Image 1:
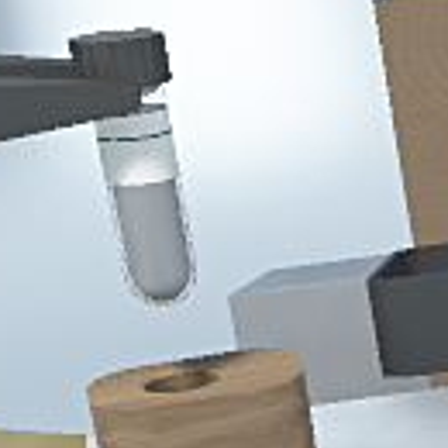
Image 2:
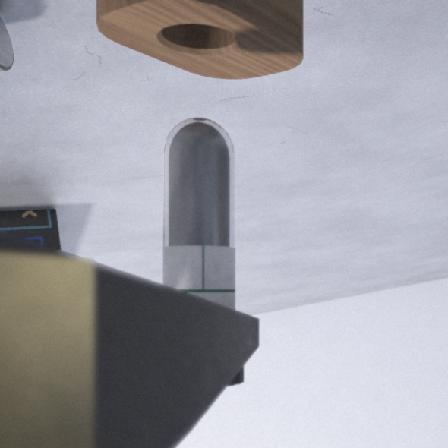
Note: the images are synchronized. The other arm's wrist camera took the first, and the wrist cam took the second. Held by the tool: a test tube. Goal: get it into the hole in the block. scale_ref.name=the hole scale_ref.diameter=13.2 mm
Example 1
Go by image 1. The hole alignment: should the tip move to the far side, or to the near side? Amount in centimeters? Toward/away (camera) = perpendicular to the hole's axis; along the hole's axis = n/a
Near side, 0.01 cm
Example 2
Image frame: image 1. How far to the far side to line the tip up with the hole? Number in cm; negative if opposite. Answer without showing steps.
-0.01
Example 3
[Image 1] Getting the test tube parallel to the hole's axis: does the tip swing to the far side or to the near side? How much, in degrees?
0 degrees
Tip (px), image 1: (166, 304)
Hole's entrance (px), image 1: (181, 379)
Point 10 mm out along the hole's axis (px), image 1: (171, 327)
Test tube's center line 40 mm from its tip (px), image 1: (124, 80)
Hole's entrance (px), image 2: (199, 40)
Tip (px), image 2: (199, 119)
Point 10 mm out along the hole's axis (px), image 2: (199, 95)
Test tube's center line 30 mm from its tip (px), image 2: (199, 285)
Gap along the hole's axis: 1.43 cm
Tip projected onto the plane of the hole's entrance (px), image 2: (199, 40)
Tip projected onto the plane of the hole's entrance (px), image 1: (180, 379)
